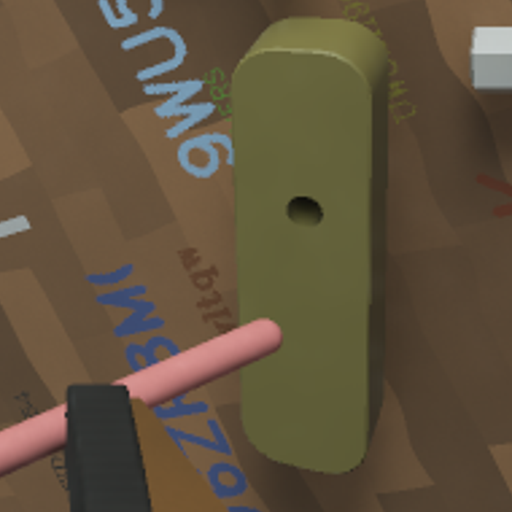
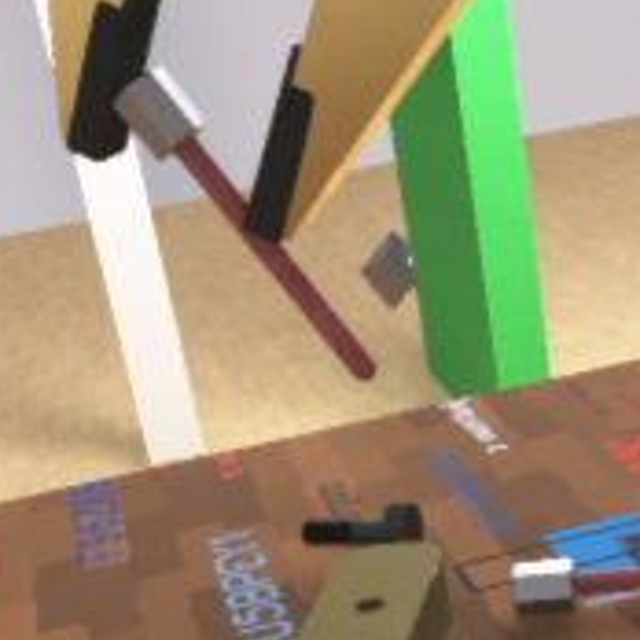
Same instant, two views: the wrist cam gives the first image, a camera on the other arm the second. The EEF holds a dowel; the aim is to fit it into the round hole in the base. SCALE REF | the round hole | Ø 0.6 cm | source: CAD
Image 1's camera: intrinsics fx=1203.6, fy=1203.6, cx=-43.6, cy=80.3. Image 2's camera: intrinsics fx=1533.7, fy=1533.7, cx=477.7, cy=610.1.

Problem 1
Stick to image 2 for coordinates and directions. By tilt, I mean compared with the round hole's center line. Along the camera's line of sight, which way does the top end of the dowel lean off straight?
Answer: Away from the camera
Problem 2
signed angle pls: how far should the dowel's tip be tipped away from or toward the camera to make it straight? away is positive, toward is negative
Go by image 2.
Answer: +12.2°
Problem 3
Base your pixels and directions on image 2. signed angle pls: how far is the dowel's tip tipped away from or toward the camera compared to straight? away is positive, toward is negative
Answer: -12.2°
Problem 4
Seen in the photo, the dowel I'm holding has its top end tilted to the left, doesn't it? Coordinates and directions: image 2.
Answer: Yes
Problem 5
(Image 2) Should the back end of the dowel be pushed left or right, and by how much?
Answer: Right, 28.9°
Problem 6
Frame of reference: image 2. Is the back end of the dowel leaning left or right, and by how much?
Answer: Left, 28.9°
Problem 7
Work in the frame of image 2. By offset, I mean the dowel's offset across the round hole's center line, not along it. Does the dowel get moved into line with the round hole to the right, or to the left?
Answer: left
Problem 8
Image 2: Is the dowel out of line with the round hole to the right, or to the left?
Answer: right
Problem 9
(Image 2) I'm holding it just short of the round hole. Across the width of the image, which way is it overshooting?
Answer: To the right.
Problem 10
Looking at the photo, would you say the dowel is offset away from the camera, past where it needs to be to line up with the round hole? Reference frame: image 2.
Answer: Yes
